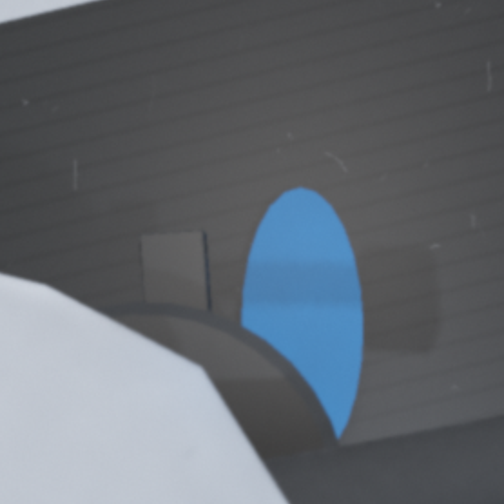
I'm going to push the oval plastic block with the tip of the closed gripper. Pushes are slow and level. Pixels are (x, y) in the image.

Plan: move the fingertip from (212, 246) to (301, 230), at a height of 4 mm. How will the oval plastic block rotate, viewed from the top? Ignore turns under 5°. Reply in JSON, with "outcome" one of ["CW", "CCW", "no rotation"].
{"outcome": "CW"}
